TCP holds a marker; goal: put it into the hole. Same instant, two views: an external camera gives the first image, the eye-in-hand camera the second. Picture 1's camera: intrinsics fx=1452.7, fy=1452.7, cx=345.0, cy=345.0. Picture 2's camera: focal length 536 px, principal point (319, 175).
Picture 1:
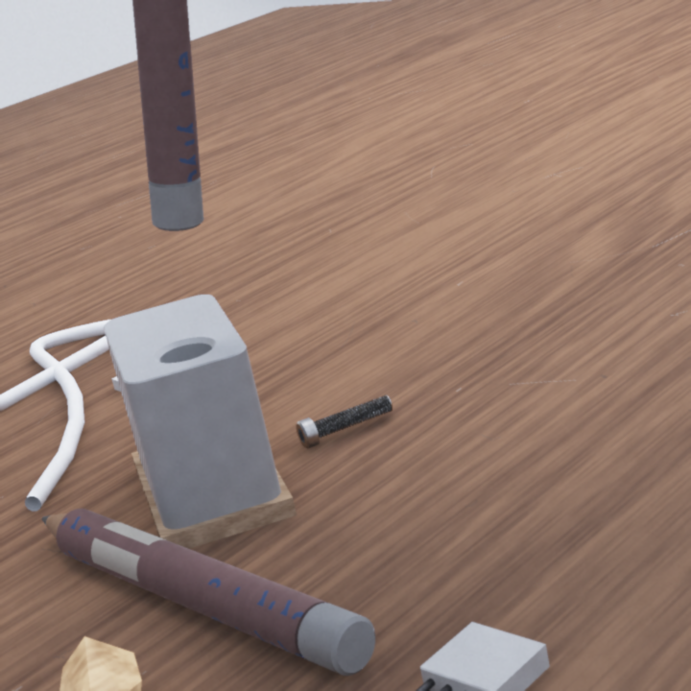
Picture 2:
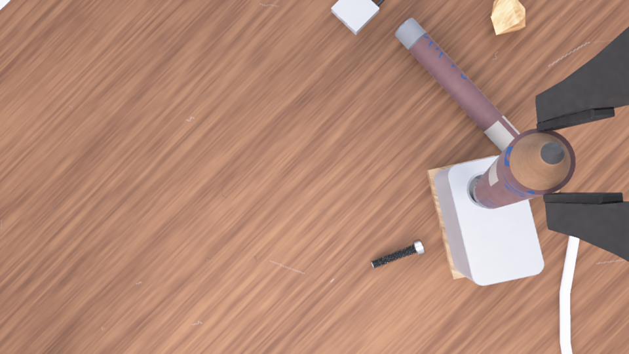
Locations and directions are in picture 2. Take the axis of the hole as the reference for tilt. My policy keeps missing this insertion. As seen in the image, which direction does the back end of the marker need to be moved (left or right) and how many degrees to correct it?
Right, 9 degrees
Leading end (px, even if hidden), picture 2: (490, 192)
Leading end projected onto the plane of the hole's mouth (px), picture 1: (208, 342)
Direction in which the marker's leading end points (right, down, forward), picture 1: [0.03, 0.92, 0.39]

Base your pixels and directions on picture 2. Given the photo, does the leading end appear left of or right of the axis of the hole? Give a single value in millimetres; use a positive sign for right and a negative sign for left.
-7

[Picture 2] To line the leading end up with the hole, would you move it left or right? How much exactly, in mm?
Right, 7 mm
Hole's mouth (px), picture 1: (184, 349)

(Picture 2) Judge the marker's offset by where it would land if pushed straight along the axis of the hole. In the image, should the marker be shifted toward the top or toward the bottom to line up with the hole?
Toward the top
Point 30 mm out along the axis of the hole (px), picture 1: (159, 252)
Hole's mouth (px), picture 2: (485, 189)
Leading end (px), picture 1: (178, 224)
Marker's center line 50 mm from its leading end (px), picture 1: (163, 46)
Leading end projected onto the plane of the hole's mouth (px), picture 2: (471, 194)
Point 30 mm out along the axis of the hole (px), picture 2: (502, 187)

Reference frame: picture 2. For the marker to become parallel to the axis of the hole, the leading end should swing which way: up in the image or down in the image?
Up

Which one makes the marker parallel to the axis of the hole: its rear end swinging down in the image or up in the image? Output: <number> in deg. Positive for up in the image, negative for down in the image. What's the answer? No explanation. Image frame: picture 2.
-2
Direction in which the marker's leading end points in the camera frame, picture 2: [0.22, 0.09, 0.97]
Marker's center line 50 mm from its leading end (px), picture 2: (503, 184)

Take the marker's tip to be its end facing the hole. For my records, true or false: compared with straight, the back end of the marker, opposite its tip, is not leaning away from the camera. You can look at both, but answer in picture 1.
True

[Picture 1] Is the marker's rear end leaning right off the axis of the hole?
Yes

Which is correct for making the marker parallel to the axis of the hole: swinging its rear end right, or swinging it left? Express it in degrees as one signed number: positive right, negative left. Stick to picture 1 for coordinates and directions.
-9
